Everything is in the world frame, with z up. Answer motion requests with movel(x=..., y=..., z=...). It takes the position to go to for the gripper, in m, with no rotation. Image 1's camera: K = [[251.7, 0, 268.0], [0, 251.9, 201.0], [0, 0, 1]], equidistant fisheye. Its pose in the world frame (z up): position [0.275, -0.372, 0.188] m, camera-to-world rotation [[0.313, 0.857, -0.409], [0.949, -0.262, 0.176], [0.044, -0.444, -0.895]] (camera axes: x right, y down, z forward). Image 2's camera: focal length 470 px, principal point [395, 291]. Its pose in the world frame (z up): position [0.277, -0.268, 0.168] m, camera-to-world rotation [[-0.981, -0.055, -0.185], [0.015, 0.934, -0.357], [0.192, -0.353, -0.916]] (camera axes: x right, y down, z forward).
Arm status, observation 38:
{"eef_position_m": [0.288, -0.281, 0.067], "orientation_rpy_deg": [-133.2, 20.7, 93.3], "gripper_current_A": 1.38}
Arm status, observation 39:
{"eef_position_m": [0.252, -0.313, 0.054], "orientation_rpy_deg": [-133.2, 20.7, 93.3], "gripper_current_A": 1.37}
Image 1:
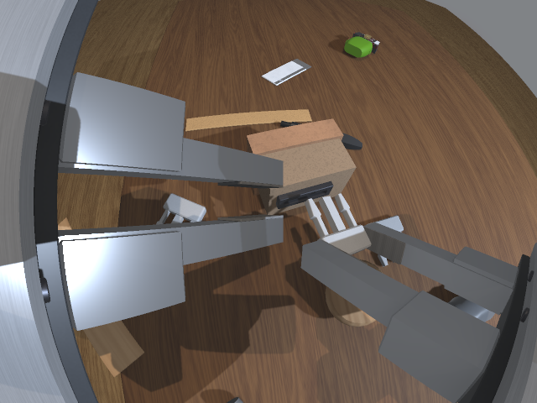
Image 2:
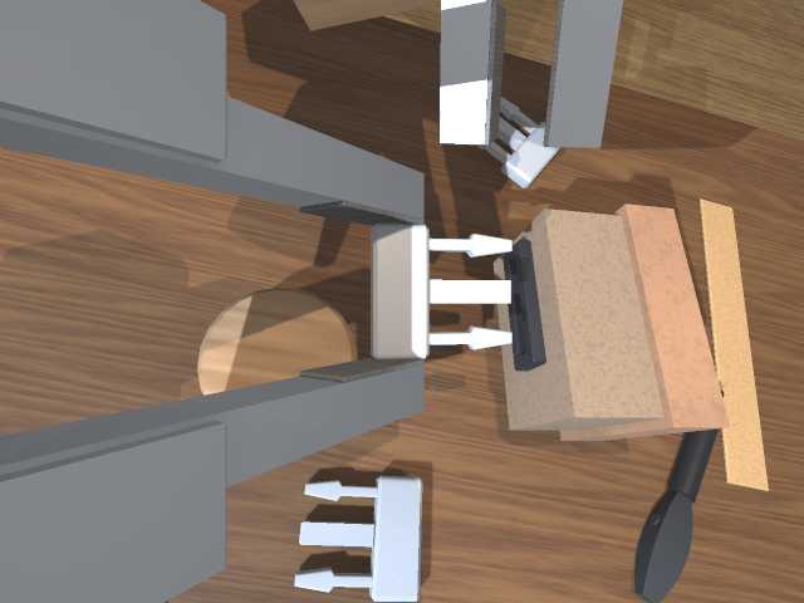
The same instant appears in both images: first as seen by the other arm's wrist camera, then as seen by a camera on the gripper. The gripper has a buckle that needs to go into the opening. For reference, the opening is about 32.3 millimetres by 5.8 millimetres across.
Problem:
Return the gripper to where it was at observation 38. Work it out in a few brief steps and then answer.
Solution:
Now at [0.252, -0.313, 0.054]
Move by [0.036, 0.032, 0.013]
x: 0.252 + 0.036 = 0.288
y: -0.313 + 0.032 = -0.281
z: 0.054 + 0.013 = 0.067
=> movel(x=0.288, y=-0.281, z=0.067)
